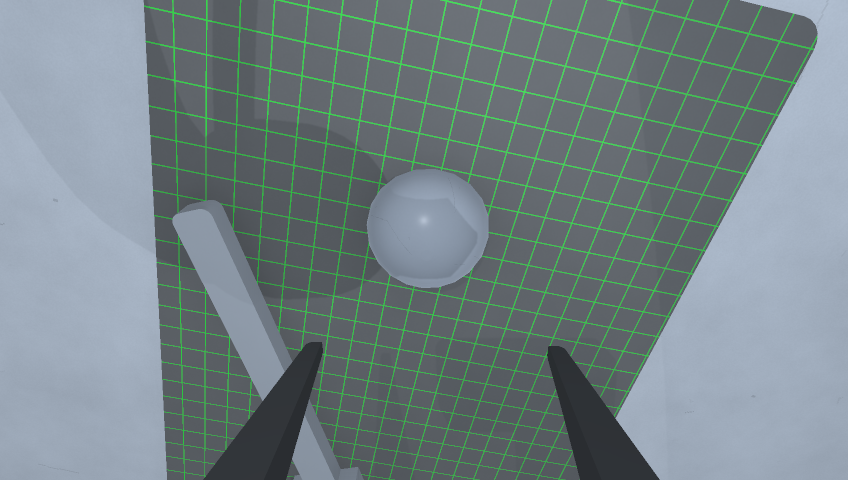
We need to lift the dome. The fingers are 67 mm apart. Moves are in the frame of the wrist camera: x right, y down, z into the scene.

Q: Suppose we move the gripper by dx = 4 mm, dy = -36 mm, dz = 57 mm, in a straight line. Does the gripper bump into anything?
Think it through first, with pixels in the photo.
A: Path of the gripper's tip: (434, 348) to (441, 231)
Height above the table: 94 mm to 27 mm
Nothing is in the way.
Answer: No.
